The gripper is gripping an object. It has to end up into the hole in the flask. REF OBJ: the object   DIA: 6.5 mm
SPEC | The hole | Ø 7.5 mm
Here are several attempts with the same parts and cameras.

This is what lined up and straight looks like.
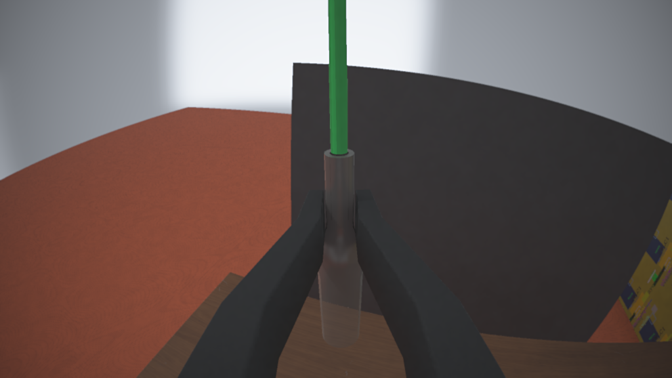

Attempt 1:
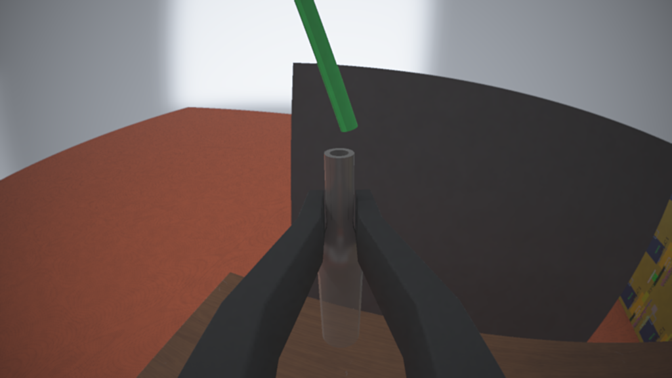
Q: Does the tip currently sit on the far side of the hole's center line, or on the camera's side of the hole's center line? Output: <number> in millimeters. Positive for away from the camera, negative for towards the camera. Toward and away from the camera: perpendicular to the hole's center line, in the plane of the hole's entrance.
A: -1.8

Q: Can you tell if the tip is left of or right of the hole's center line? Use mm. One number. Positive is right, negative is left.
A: 3.9

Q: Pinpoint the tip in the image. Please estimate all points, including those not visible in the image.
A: (349, 128)

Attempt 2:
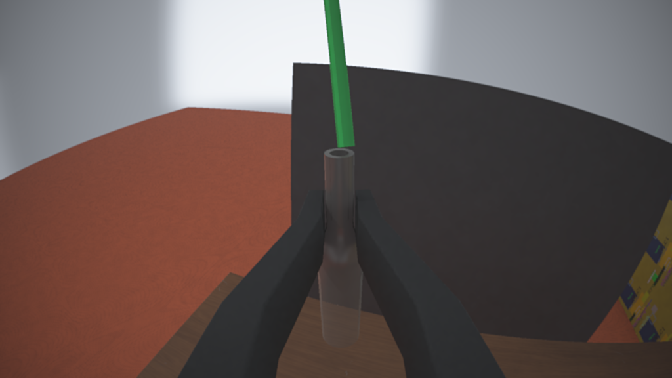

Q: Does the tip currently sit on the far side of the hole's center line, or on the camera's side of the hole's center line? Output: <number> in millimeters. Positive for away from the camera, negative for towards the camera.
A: -0.2

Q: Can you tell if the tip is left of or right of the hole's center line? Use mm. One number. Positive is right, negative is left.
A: 2.8

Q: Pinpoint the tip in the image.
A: (346, 146)

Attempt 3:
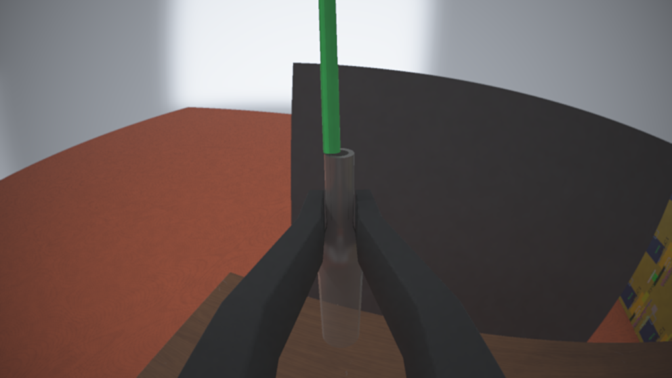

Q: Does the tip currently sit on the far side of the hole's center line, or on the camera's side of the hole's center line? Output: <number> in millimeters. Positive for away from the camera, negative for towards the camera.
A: -0.5

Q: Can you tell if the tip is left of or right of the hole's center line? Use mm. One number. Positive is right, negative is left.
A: -2.8

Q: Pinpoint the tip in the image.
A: (331, 151)
